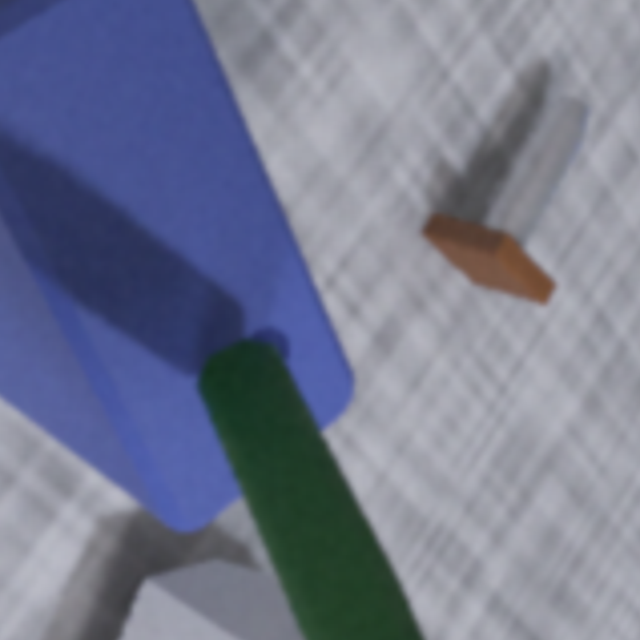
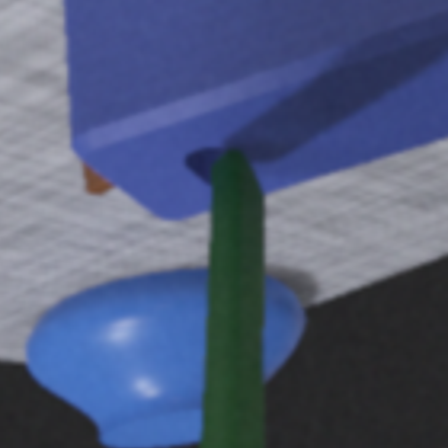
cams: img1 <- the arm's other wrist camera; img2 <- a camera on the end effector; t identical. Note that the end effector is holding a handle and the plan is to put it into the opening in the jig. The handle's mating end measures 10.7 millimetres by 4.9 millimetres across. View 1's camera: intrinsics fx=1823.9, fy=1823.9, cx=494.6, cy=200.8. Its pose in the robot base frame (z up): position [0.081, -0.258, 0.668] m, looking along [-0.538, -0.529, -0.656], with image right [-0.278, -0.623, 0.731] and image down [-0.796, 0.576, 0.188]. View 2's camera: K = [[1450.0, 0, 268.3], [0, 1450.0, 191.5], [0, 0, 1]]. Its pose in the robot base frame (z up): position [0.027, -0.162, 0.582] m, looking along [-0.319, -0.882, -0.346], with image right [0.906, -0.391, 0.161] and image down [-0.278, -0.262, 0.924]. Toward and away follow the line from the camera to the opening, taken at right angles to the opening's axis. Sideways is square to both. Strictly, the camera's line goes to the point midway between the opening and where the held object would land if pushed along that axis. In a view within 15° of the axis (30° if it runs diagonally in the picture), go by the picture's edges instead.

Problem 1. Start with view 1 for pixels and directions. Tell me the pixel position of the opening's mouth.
(246, 369)
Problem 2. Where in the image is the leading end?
(231, 355)
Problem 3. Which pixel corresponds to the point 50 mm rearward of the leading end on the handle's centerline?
(348, 600)
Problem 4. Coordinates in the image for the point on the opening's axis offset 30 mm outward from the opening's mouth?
(395, 459)
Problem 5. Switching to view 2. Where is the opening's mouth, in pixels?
(218, 167)
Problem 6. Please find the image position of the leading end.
(239, 164)
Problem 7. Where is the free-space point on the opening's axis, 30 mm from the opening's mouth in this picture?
(238, 360)
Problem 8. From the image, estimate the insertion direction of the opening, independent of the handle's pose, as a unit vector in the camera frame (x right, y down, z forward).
[-0.11, -0.88, 0.46]
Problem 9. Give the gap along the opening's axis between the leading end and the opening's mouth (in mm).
1.3 mm
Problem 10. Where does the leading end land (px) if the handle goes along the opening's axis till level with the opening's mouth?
(238, 156)
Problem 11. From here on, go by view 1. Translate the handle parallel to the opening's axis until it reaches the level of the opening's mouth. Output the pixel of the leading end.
(225, 352)
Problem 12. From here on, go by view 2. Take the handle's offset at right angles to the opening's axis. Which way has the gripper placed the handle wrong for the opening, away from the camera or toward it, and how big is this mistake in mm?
Toward the camera, 2.8 mm.
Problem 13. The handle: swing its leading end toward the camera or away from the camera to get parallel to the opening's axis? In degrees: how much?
toward, 19°
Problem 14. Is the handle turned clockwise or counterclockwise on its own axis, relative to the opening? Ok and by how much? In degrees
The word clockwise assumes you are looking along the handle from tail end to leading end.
counterclockwise, 1°
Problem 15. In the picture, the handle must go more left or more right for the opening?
More left
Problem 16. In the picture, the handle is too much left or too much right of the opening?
Too much right
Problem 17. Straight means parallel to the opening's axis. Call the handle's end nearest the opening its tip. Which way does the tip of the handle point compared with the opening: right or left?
Right
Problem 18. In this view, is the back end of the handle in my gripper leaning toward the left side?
Yes
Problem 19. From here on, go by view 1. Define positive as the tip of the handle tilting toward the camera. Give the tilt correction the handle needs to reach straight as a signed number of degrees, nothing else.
12
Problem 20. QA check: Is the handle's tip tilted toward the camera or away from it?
The tip is tilted 12° away from the camera.
